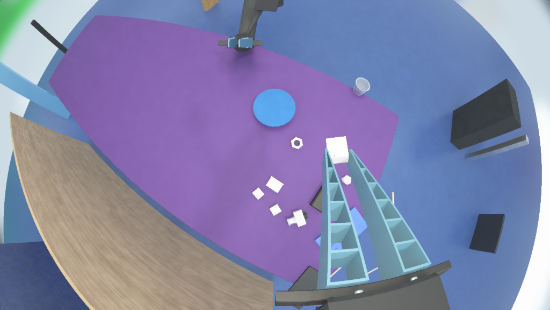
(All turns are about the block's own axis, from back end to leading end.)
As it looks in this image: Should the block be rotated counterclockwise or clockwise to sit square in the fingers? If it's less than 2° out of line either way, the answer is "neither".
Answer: Clockwise

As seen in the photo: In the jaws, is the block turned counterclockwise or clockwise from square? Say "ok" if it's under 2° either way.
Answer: Counterclockwise

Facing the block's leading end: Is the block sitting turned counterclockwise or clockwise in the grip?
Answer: Clockwise

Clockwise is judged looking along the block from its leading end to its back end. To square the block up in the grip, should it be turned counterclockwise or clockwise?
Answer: Counterclockwise
